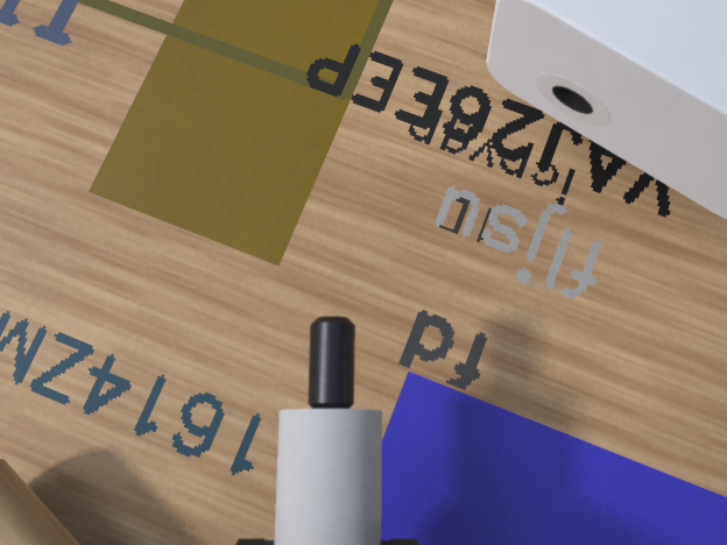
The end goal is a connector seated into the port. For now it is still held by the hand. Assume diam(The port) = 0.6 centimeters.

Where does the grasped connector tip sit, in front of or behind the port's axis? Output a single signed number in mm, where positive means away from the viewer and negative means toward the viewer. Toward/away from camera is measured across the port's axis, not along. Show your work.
Tip at (332, 318), port at (572, 99)
Gap along the axis ≈ 39.5 mm
Pushed straight in, it lands at (501, 65)
Its miss has a component of 9.1 px away from the viewer
Scale that way ≈ 2.79 px/mm
Offset = 9.1 / 2.79 = 3.3 mm
Answer: +3.3

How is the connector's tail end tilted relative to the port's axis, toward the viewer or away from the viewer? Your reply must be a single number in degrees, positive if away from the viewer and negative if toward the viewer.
-4

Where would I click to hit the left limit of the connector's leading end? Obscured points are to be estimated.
(317, 317)

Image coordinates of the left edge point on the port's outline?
(552, 87)

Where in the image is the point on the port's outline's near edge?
(578, 93)

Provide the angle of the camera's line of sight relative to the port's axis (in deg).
69

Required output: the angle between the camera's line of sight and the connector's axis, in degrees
83
